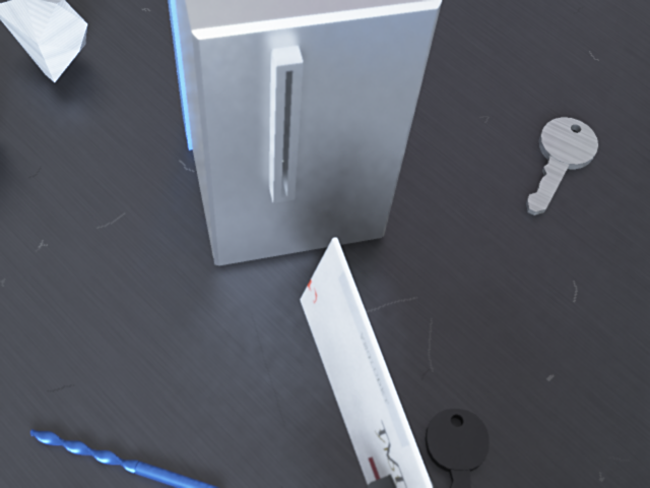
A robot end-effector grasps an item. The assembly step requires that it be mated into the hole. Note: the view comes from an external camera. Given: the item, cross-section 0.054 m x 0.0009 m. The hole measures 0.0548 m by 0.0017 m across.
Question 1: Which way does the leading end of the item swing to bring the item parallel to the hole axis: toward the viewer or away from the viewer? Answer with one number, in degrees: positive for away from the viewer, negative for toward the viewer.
14
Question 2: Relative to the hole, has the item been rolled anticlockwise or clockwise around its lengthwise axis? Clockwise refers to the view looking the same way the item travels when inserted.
clockwise
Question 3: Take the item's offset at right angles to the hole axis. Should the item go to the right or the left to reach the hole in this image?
The right
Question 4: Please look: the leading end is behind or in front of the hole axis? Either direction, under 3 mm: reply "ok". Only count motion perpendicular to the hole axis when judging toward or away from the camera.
behind
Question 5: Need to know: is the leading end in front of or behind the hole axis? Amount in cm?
behind, 0.56 cm
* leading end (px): [316, 271]
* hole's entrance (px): [286, 140]
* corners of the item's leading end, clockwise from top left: [331, 240], [335, 239], [303, 296], [300, 297]
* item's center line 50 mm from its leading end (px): [389, 468]
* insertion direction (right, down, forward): [-0.23, -0.86, 0.47]
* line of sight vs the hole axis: 55°
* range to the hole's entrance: 22.9 cm
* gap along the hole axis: 3.63 cm
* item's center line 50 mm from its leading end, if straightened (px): [366, 469]
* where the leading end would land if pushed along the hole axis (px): [286, 153]
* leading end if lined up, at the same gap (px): [317, 260]
